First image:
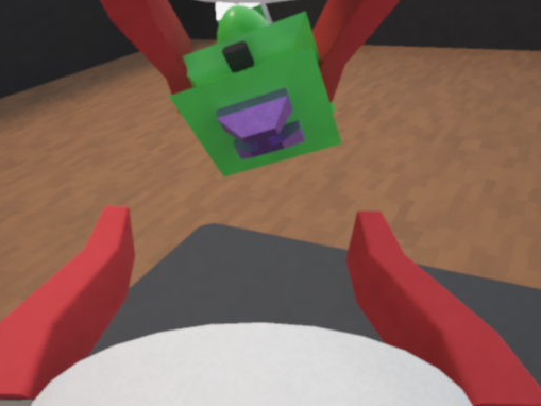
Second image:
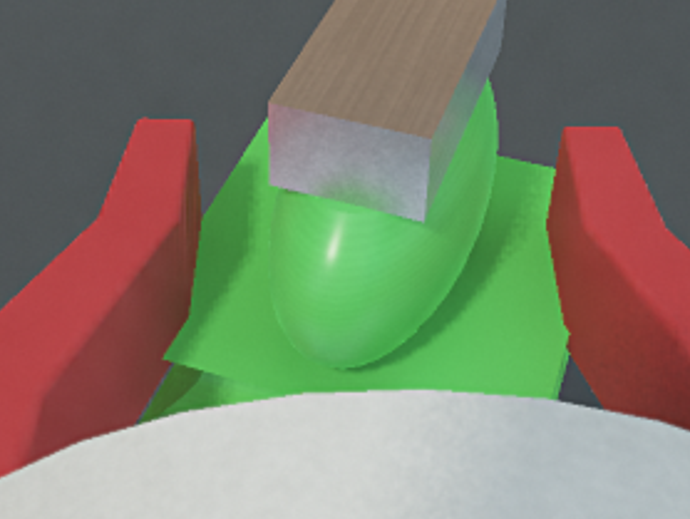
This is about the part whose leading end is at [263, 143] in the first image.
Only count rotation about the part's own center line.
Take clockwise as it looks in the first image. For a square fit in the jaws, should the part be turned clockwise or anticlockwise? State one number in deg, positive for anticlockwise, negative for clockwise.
-19

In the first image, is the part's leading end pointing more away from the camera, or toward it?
toward

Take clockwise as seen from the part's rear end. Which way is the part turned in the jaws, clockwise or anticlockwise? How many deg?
clockwise, 19°

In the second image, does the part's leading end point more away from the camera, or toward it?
away

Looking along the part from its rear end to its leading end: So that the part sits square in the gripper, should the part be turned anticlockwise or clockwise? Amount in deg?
anticlockwise, 19°

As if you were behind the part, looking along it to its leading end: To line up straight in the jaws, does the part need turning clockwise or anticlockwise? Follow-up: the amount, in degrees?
anticlockwise, 19°
